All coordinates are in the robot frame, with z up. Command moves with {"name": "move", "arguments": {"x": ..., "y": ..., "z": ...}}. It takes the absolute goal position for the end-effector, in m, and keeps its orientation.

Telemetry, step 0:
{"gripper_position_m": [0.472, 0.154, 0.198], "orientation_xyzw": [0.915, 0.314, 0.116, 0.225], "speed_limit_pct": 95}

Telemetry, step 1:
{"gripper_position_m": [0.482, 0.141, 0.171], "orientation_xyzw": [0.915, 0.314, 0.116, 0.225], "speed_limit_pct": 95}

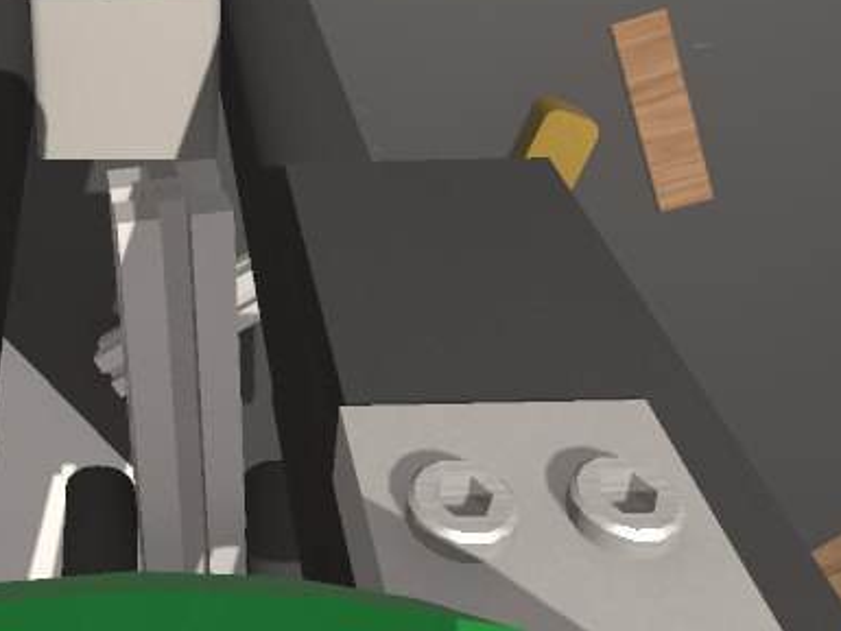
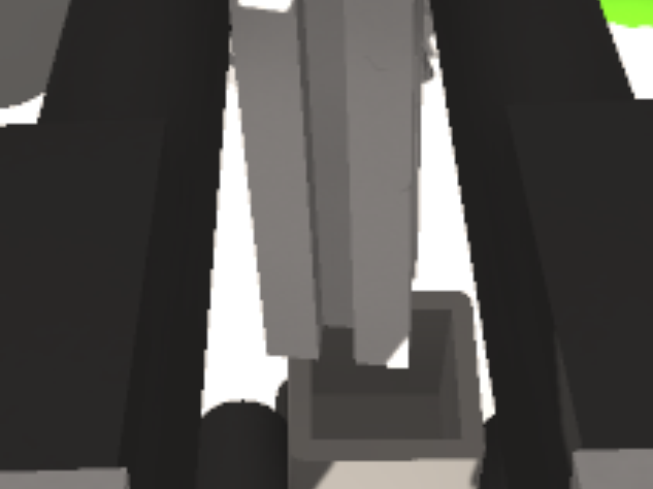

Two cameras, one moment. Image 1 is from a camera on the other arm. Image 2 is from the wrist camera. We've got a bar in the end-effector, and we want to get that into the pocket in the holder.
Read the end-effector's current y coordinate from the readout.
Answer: 0.141 m
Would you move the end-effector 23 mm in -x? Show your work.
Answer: Now at [0.482, 0.141, 0.171]
Move by [-0.023, 0.000, 0.000]
x: 0.482 - 0.023 = 0.459
y: 0.141 + 0.000 = 0.141
z: 0.171 + 0.000 = 0.171
Final answer: {"name": "move", "arguments": {"x": 0.459, "y": 0.141, "z": 0.171}}
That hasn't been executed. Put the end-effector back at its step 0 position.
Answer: {"name": "move", "arguments": {"x": 0.472, "y": 0.154, "z": 0.198}}
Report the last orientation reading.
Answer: [0.915, 0.314, 0.116, 0.225]
